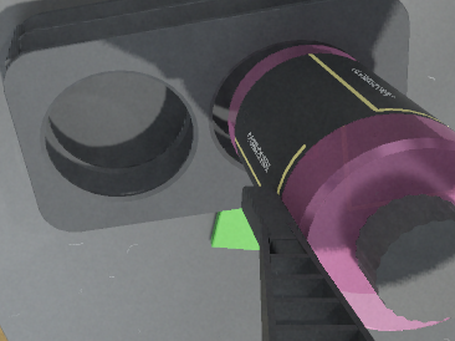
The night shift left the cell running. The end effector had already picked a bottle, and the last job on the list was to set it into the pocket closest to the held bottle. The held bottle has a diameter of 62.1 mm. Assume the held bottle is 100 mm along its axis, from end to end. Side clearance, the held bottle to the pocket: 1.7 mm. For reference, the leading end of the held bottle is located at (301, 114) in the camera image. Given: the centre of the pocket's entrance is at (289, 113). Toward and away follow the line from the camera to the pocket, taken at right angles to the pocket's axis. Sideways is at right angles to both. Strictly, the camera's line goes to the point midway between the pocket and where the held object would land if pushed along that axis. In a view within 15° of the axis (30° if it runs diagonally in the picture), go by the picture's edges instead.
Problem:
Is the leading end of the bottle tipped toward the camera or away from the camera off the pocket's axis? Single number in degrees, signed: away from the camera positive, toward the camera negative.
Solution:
8
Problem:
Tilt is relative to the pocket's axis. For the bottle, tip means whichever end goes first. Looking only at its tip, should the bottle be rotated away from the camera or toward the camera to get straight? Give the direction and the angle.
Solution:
Toward the camera, 8°
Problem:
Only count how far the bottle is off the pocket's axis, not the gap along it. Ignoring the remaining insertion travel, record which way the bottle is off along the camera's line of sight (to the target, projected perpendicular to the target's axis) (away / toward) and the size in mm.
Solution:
Toward, 1.0 mm
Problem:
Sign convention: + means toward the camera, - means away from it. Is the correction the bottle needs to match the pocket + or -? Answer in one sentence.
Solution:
The correction is -.
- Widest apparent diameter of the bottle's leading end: 142 px
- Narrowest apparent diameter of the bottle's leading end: 124 px
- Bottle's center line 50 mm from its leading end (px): (352, 174)
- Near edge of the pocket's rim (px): (256, 55)
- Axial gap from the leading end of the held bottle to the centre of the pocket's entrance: 5.7 mm
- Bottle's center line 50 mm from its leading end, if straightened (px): (347, 194)
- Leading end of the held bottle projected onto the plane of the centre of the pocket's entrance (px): (297, 107)
